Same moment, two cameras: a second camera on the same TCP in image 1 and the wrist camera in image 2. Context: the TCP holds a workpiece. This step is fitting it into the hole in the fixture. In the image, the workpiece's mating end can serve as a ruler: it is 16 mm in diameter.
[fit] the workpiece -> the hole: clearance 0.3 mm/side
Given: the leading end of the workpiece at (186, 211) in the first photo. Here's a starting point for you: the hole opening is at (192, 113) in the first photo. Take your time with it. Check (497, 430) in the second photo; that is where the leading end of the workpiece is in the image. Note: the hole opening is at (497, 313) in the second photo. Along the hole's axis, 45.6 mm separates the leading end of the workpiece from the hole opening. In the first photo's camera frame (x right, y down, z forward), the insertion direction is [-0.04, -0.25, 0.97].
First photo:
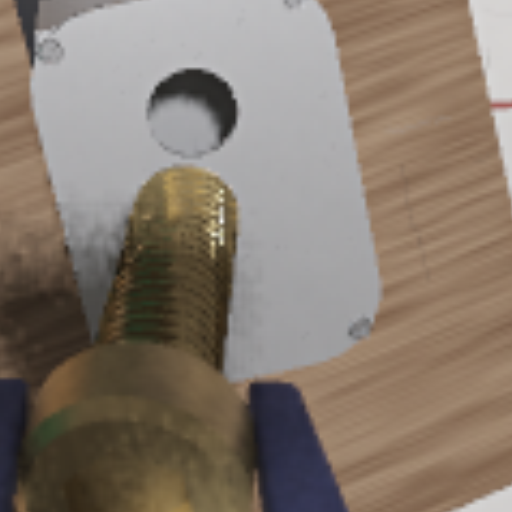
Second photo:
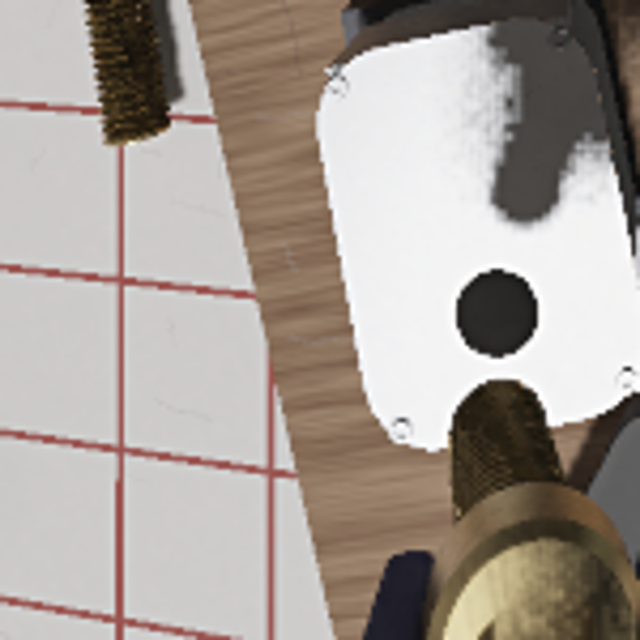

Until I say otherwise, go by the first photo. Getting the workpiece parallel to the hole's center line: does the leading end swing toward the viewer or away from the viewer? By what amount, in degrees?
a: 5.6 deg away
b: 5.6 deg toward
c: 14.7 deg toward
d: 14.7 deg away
a
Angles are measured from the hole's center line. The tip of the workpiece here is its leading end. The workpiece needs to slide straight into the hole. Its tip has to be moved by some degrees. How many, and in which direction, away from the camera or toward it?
5.6 degrees, away from the camera.
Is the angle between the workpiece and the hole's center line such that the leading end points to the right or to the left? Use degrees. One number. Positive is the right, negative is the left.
12.2
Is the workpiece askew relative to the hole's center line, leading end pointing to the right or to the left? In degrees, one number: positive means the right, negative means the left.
12.2
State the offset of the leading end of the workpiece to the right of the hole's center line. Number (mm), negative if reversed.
-5.5
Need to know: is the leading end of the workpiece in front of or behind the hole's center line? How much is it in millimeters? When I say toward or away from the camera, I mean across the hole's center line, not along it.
Behind, 1.0 mm
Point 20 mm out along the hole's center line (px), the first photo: (203, 144)
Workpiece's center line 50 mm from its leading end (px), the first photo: (145, 423)
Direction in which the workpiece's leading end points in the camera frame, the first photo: [0.14, -0.39, 0.91]
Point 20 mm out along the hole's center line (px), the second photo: (484, 365)
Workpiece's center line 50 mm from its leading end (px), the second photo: (528, 589)
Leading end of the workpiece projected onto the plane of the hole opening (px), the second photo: (523, 299)
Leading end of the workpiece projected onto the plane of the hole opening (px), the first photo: (165, 127)
